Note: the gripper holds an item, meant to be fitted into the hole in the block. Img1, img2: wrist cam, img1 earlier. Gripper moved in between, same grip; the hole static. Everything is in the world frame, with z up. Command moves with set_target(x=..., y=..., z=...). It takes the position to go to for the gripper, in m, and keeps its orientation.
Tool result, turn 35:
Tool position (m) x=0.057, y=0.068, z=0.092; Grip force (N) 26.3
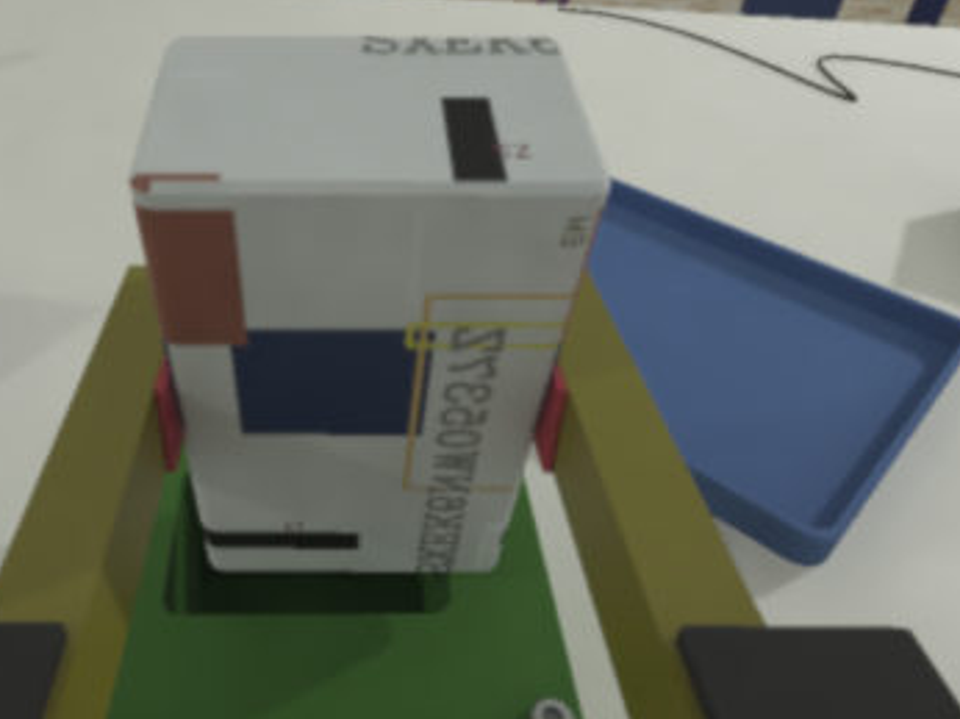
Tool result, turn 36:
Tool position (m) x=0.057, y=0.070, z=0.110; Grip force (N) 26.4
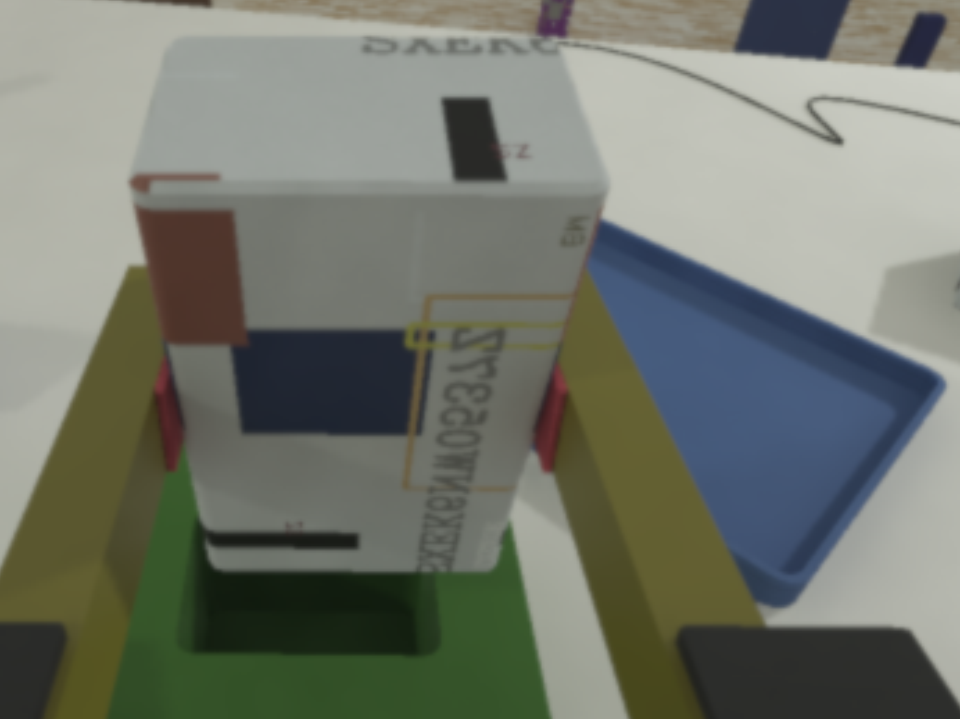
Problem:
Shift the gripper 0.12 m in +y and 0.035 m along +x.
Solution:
set_target(x=0.092, y=0.190, z=0.110)

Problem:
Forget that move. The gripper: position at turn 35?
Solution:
x=0.057, y=0.068, z=0.092

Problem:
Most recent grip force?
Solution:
26.4 N

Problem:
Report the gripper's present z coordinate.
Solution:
0.110 m
